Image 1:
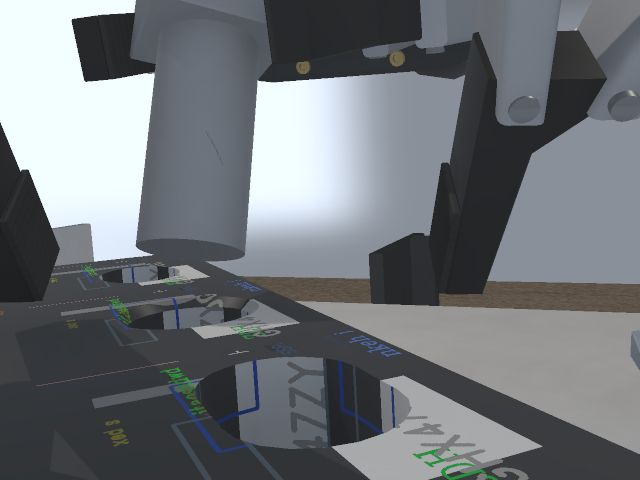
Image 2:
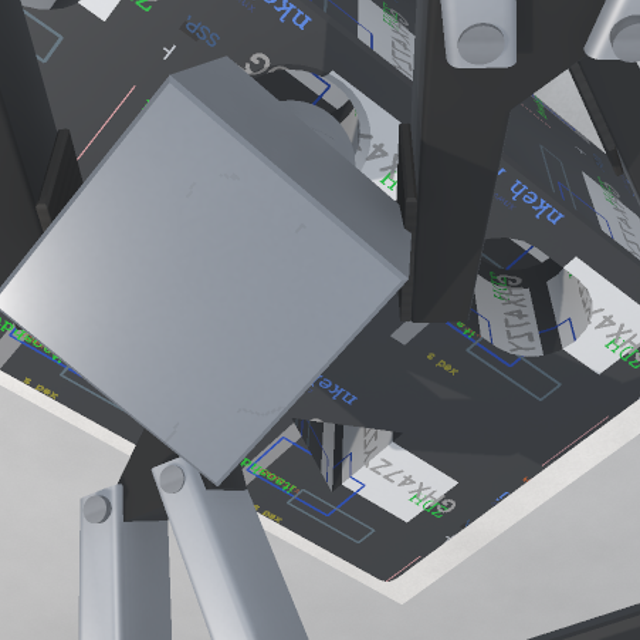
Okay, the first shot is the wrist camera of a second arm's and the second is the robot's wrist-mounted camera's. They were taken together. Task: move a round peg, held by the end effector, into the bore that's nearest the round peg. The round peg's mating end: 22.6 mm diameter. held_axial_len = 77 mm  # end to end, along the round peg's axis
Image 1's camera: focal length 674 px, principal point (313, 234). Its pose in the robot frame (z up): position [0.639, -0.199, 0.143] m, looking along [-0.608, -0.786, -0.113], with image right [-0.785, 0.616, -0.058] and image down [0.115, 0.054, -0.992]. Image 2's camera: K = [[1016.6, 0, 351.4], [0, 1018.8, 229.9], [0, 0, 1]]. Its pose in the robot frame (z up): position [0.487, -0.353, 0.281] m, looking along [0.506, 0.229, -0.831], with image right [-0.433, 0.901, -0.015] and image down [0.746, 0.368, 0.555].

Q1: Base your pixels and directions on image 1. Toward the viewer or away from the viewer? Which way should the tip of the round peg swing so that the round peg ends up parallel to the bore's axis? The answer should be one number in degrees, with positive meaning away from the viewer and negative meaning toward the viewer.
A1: 18
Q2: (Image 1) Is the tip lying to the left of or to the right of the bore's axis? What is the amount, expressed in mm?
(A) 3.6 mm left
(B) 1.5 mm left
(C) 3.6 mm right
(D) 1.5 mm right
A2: D
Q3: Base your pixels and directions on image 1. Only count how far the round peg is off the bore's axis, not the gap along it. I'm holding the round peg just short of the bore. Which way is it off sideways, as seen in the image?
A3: Right.
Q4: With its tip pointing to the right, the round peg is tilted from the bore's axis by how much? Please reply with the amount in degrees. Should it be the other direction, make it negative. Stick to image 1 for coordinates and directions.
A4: -10
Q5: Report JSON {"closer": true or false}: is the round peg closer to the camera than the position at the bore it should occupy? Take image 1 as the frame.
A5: {"closer": false}
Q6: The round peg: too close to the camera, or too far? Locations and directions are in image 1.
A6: Too far
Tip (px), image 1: (191, 250)
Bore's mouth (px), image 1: (188, 311)
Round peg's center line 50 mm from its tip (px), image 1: (210, 34)
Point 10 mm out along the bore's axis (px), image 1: (184, 264)
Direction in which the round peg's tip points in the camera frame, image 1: [-0.05, 0.97, -0.23]
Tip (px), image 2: (291, 164)
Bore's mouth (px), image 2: (291, 137)
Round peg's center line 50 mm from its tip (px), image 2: (241, 230)
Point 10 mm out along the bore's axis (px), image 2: (288, 164)
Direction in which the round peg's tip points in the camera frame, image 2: [0.07, -0.23, 0.97]
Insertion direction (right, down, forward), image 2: [0.01, -0.56, 0.83]
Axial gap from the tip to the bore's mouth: 12.7 mm
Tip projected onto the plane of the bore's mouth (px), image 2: (295, 130)
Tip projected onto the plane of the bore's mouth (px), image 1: (195, 310)
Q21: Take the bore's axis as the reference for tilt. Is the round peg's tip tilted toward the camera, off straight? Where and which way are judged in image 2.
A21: No.
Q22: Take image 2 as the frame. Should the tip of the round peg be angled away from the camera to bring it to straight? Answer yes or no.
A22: no
